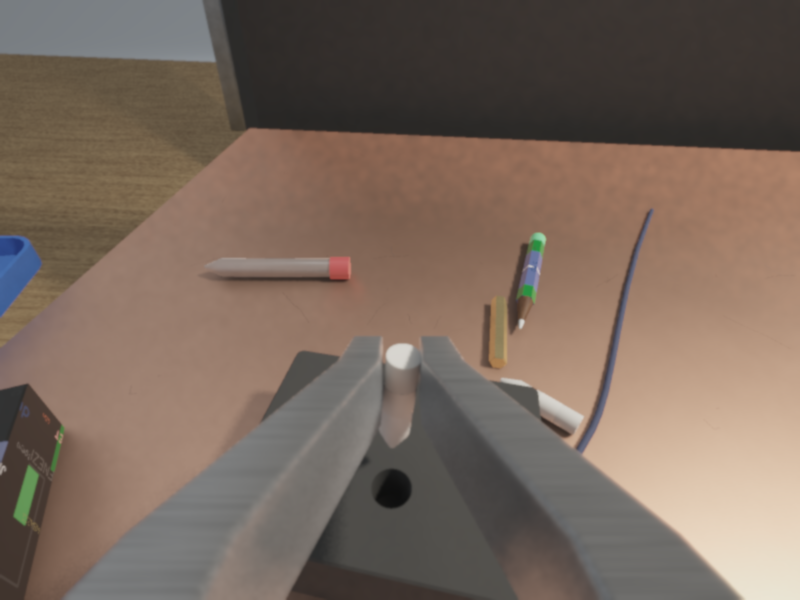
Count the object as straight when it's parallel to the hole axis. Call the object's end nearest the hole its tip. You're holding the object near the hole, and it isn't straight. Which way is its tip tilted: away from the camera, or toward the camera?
toward

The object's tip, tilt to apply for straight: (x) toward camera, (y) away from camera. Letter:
y

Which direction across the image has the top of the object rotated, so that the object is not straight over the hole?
Right

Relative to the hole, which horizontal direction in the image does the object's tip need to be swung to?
Right

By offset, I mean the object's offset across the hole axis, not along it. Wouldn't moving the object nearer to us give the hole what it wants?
Yes
